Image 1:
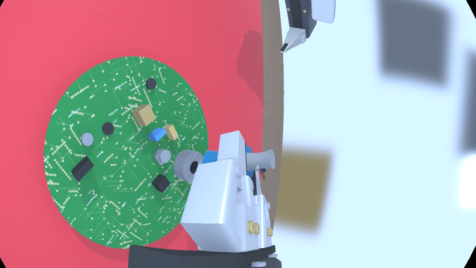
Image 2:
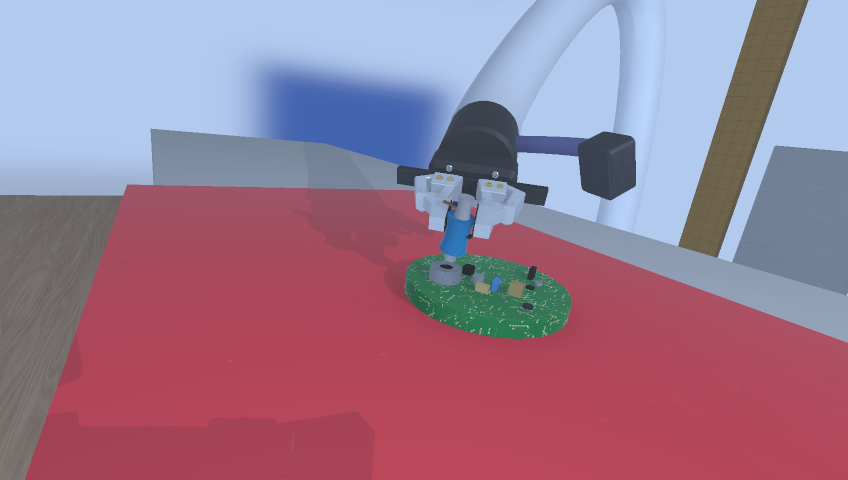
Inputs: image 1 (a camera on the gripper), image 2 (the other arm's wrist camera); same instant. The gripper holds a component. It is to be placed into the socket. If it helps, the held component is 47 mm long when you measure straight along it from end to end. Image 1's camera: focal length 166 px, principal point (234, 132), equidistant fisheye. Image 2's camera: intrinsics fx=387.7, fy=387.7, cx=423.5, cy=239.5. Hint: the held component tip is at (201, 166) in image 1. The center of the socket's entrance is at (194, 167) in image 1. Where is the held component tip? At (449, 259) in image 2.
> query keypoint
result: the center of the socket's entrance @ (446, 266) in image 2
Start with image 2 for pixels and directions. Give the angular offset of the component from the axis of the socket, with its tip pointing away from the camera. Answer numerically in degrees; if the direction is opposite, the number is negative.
13

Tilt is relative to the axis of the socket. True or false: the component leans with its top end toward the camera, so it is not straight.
True

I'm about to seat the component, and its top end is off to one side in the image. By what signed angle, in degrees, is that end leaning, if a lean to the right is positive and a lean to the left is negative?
6°

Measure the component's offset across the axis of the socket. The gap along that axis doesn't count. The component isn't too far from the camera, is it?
No, it isn't.
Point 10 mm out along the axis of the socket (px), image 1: (206, 170)
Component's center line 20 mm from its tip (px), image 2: (456, 234)
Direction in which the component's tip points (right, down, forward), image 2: [-0.19, 0.85, 0.49]
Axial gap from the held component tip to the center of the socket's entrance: 6 mm
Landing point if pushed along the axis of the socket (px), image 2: (448, 267)
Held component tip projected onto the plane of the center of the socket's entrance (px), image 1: (194, 164)

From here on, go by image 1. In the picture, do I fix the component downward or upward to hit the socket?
Fix it downward in the picture.

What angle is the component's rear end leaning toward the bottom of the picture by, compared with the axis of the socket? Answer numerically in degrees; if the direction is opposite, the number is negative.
-14
